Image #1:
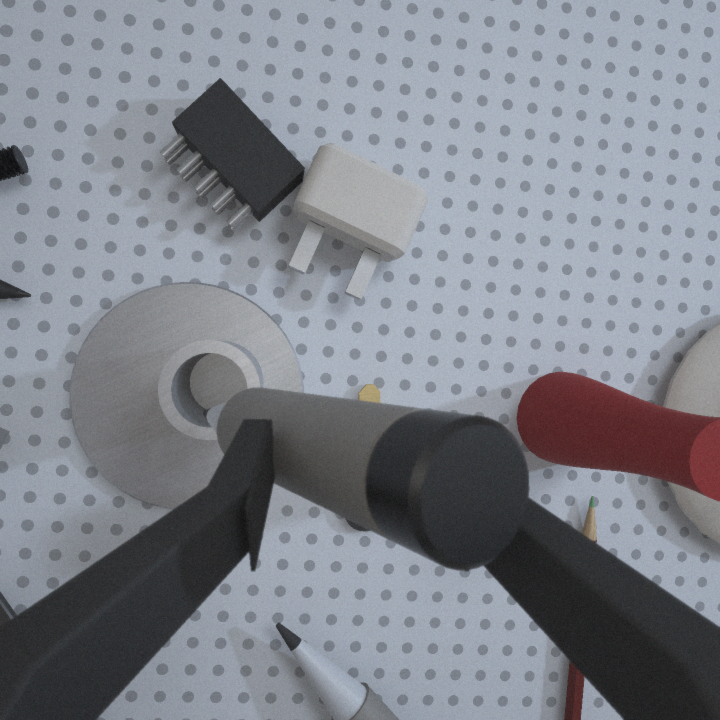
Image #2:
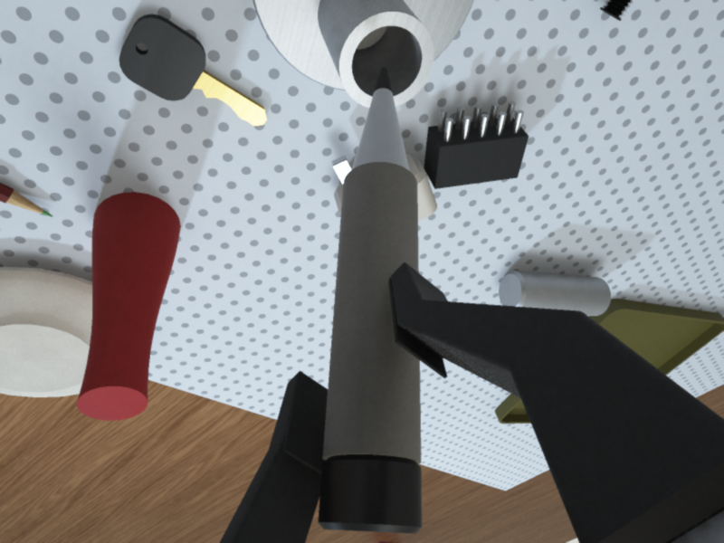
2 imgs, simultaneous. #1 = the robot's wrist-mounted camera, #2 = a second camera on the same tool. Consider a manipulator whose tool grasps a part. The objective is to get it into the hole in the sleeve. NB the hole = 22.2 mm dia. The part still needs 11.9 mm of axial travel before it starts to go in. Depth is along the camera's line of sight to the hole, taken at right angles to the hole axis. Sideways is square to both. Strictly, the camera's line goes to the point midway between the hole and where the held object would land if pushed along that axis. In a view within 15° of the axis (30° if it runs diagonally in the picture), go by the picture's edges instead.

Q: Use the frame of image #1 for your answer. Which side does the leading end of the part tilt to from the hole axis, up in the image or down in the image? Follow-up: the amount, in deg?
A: 1° down
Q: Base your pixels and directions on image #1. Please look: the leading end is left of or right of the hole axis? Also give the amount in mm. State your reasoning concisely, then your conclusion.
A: Leading end at (206, 413), hole at (209, 390)
Gap along the axis ≈ 11.9 mm
Pushed straight in, it lands at (210, 408)
Its miss has a component of 1.1 px right
Scale that way ≈ 3.45 px/mm
Offset = 1.1 / 3.45 = 0.3 mm
So: 0.3 mm right
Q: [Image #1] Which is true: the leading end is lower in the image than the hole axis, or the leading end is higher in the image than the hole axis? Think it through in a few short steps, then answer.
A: Leading end at (206, 413), hole at (209, 390)
Gap along the axis ≈ 11.9 mm
Pushed straight in, it lands at (210, 408)
Its miss has a component of 18.7 px down in the image
Scale that way ≈ 3.36 px/mm
Offset = 18.7 / 3.36 = 5.6 mm
So: Lower
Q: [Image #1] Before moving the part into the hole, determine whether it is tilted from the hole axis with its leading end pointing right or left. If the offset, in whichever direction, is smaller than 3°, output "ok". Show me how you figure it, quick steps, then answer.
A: Leading end at (206, 413)
50 mm back along its center line: (272, 432)
If it were straight, that would be at (177, 440)
The difference has a component of 92.9 px right
At about 5.02 px/mm, that's 92.9 / 5.02 = 18.5 mm
Its tail end leans asin(18.5 / 50) = 22° that way, so its leading end points left
So: Left
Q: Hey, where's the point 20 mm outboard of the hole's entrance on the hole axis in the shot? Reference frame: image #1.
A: (201, 395)
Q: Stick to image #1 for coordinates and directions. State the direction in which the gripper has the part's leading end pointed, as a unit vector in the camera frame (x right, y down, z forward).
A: [-0.49, -0.01, 0.87]
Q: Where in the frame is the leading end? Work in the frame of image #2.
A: (383, 70)
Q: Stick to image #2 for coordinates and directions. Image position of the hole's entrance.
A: (387, 63)
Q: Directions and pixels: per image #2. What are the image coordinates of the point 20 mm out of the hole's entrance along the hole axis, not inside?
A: (405, 94)
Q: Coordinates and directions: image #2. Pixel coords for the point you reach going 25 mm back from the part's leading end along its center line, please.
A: (381, 137)
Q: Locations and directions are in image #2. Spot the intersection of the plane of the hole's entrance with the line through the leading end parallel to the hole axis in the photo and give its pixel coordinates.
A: (373, 53)
